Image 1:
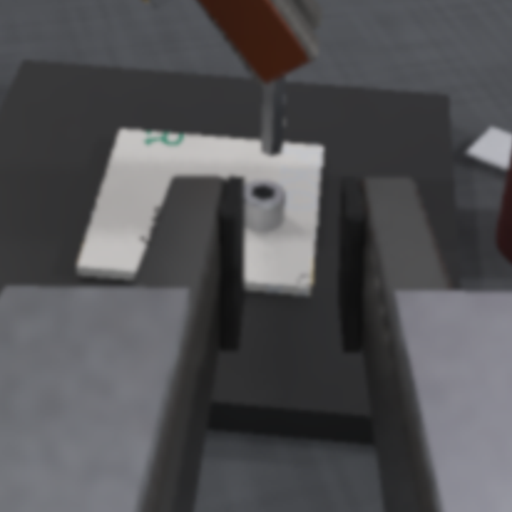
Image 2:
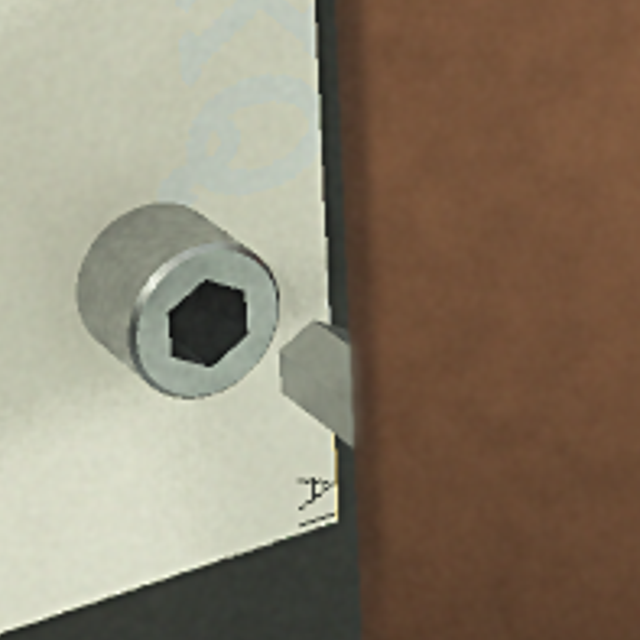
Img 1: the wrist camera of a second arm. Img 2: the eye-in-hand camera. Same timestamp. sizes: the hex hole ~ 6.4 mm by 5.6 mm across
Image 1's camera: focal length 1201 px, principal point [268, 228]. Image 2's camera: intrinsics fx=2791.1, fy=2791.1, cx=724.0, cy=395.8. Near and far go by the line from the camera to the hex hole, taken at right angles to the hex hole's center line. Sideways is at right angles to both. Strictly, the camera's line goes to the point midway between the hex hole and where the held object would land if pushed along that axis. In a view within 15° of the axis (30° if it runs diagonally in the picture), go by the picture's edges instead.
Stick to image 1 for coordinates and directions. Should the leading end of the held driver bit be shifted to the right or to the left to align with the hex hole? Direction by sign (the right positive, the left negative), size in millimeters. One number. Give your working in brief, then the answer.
Tip at [271, 150], hex hole at [263, 192]
Gap along the axis ≈ 11.1 mm
Pushed straight in, it lands at [269, 188]
Its miss has a component of 6.2 px to the right
Scale that way ≈ 4.16 px/mm
Offset = 6.2 / 4.16 = 1.5 mm
Answer: -1.5
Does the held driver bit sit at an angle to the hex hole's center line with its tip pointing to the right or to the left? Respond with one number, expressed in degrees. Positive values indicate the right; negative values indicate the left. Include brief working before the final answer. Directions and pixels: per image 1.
Tip at [271, 150]
10 mm back along its center line: [273, 114]
If it were straight, that would be at [273, 115]
The difference has a component of 0.3 px to the left
At about 4.35 px/mm, that's 0.3 / 4.35 = 0.1 mm
Its rear end leans asin(0.1 / 10) = 1° that way, so its tip points to the right
Answer: 1
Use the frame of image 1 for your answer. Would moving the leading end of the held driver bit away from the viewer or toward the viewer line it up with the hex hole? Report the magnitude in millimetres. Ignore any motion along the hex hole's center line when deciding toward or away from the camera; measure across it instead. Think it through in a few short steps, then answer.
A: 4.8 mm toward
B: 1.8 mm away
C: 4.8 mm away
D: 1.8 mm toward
Image 1: tip at [271, 150], hex hole at [263, 192]
Image 2: tip at [312, 359], hex hole at [208, 323]
Let g be the gap along the axis, d the offset away from image 1's camera, and s the offset to the right in image 1
s ≈ 1.5 mm
In image 1 it looks 9.9 mm out along the axis: 0.79 g + 0.61 d = 9.9
In image 2 it looks 6.3 mm out along the axis: 0.6 g - 0.63 d + 0.5 s = 6.3
Solving: g = 11.1 mm, d = 1.8 mm
Answer: D
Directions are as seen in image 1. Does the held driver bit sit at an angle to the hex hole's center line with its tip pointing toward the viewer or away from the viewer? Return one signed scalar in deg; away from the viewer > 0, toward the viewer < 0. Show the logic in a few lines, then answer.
Tip at [271, 150]
10 mm back along its center line: [273, 114]
If it were straight, that would be at [273, 115]
The difference has a component of 0.6 px away from the viewer
At about 2.45 px/mm, that's 0.6 / 2.45 = 0.2 mm
Its rear end leans asin(0.2 / 10) = 1° that way, so its tip points toward the viewer
Answer: -1
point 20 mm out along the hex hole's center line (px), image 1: [266, 123]
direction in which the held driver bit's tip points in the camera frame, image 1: [-0.04, 0.79, 0.62]
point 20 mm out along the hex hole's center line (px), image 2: [368, 449]
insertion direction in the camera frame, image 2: [-0.60, -0.39, 0.69]
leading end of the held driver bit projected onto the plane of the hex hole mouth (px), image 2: [226, 293]
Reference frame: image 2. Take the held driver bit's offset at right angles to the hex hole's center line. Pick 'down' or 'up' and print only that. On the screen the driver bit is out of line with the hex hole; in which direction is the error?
up
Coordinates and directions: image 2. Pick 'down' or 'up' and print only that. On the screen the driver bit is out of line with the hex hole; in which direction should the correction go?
down
